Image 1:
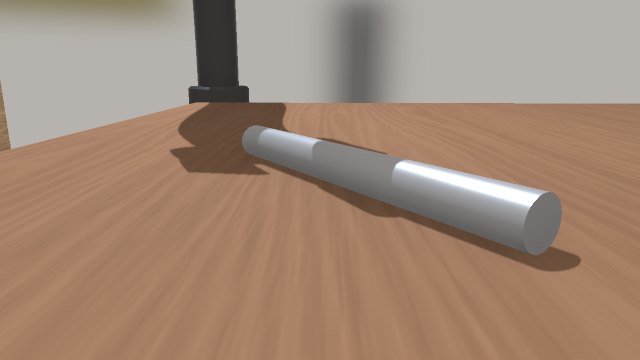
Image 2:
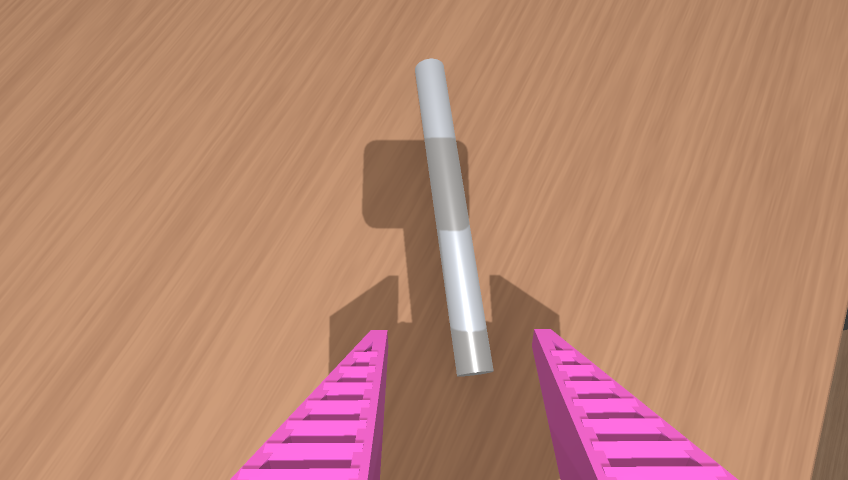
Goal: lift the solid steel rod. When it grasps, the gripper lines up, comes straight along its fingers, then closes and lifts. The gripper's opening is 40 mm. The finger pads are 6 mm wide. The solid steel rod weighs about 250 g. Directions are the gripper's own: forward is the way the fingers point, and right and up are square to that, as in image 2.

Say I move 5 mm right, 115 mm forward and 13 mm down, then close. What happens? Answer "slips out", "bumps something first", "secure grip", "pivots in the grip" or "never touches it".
secure grip

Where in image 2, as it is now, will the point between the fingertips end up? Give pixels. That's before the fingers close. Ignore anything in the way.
[453, 201]

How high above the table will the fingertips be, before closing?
8 mm

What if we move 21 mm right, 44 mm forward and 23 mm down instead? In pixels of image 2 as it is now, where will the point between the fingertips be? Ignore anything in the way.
[505, 306]

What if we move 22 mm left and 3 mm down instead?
[379, 345]

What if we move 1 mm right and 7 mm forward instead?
[463, 321]

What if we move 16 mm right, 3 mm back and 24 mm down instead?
[512, 407]
